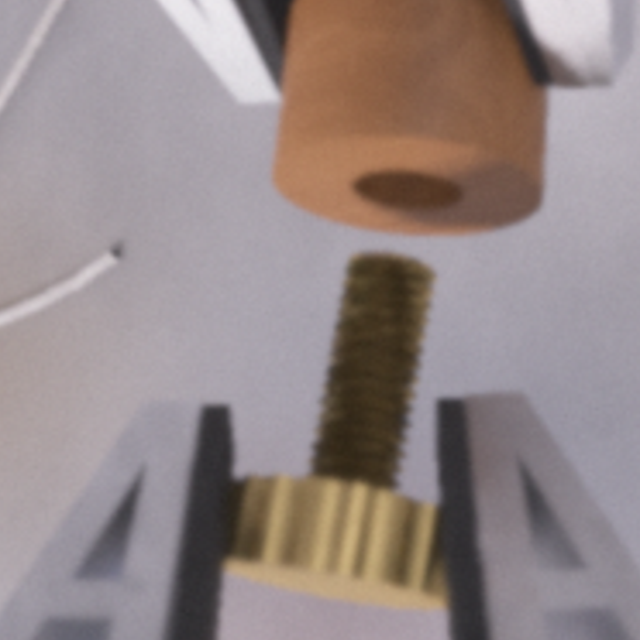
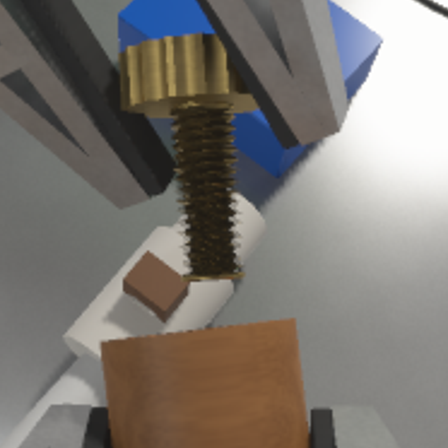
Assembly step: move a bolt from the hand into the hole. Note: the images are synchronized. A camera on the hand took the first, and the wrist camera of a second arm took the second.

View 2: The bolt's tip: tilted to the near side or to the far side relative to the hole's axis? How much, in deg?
Far side, 4 degrees
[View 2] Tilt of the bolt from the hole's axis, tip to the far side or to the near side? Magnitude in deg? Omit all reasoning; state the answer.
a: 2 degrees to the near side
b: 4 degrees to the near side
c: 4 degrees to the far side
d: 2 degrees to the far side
c
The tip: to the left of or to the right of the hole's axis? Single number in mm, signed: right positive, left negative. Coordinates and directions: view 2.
2.5
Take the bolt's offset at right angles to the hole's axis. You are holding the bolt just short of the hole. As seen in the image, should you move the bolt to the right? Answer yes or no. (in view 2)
No
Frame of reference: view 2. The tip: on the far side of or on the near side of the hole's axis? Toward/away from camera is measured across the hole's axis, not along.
Far side
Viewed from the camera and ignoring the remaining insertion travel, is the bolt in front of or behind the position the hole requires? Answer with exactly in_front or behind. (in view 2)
behind
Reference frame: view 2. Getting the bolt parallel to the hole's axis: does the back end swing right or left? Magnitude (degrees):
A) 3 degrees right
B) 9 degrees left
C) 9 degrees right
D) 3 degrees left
D
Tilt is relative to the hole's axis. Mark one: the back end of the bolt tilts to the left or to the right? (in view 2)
right
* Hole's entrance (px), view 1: (407, 190)
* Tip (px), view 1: (392, 267)
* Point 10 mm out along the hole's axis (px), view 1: (397, 305)
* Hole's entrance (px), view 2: (197, 329)
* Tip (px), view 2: (213, 279)
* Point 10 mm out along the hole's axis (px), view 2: (187, 244)
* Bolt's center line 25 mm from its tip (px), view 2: (199, 71)
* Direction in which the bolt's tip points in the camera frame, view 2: [0.07, 1.00, 0.06]
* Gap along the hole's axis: 5.7 mm
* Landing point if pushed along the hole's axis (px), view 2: (219, 327)
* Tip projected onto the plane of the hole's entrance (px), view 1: (397, 204)
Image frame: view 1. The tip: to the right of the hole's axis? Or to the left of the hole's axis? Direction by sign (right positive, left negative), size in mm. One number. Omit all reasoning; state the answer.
-0.7
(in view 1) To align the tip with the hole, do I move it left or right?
Right
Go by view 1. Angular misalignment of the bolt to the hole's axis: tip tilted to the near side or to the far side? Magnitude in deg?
Far side, 2 degrees
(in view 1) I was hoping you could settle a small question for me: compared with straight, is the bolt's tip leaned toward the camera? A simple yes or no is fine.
No
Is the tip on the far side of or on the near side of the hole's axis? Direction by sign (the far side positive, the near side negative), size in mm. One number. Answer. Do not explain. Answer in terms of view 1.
3.5
